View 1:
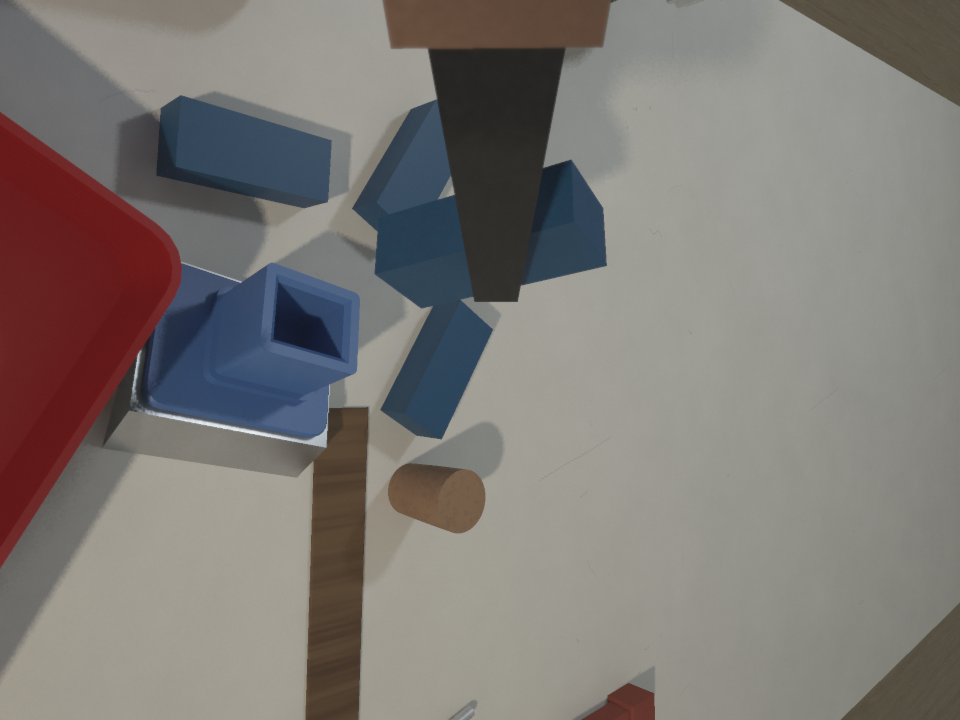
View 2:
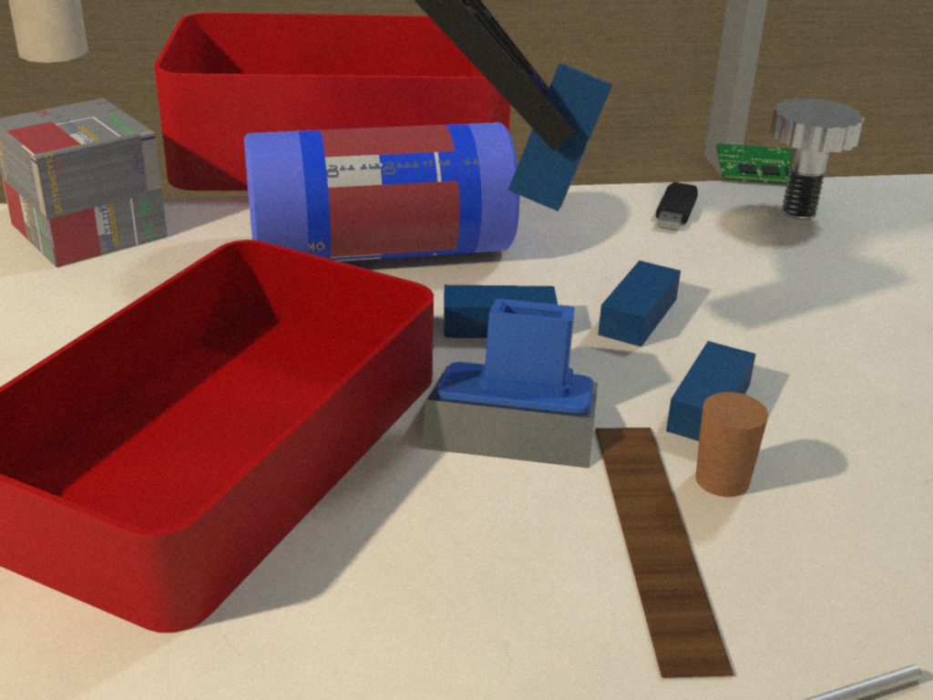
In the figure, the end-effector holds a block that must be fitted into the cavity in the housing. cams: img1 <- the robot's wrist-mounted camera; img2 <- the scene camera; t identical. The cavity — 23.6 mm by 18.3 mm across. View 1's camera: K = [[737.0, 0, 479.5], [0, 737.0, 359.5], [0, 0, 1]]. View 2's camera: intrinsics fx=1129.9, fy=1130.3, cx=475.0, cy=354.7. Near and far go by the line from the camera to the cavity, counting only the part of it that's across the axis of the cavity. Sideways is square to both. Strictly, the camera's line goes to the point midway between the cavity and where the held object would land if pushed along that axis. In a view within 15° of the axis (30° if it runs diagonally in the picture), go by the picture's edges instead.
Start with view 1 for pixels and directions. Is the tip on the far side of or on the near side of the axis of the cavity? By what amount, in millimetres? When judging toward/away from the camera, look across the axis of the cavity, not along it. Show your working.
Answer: View 1: tip at (400, 264), cavity at (313, 319)
View 2: tip at (535, 198), cavity at (533, 309)
Let g be the gap along the axis, d the offset away from view 1's camera, and s the offset downward in view 1
s ≈ -1.9 mm
In view 1 it looks 26.1 mm out along the axis: 0.62 g + 0.78 d + 0.01 s = 26.1
In view 2 it looks 44.1 mm out along the axis: 0.98 g + 0.13 d - 0.18 s = 44.1
Solving: g = 44.9 mm, d = -2.2 mm
=> 2.2 mm to the near side
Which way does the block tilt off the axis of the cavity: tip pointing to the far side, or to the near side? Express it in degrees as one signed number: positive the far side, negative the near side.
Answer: -13
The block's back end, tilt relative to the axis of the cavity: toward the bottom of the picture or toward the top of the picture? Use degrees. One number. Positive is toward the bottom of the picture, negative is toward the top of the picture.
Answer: 12
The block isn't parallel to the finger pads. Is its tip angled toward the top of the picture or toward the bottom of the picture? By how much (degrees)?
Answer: 0°
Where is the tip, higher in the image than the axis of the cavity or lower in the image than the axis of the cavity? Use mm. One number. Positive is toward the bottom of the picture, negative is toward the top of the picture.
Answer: -1.9
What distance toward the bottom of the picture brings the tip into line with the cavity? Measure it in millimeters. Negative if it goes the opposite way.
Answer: 1.9
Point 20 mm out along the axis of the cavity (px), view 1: (352, 298)
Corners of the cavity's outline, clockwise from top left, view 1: (281, 280), (347, 303), (344, 357), (276, 337)
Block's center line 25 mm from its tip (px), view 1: (486, 241)
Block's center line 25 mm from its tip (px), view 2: (559, 139)
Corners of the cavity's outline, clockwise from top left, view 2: (506, 301), (563, 307), (560, 317), (501, 311)
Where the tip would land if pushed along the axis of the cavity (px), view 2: (525, 308)
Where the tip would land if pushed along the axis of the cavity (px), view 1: (304, 317)
